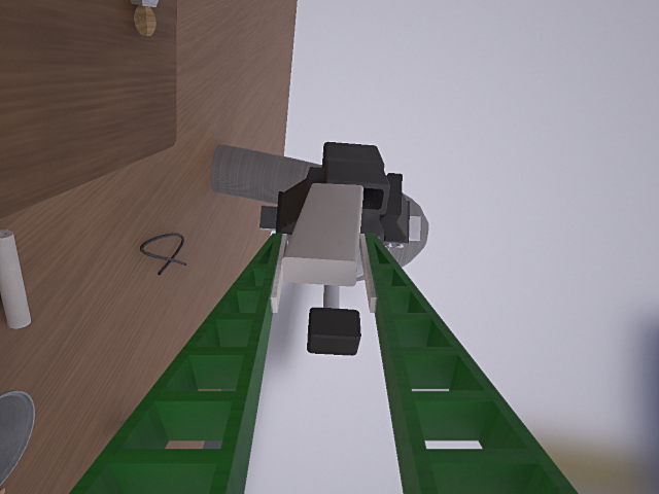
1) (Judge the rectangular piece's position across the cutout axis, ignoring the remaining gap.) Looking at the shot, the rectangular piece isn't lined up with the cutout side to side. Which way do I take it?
Right

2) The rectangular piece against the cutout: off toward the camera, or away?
toward the camera

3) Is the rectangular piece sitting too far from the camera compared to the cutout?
No

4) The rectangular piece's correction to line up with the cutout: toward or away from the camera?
Away

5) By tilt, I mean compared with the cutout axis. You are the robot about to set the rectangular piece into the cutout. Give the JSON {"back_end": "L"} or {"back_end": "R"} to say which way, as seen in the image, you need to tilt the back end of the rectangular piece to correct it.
{"back_end": "R"}

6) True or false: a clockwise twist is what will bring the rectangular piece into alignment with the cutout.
True
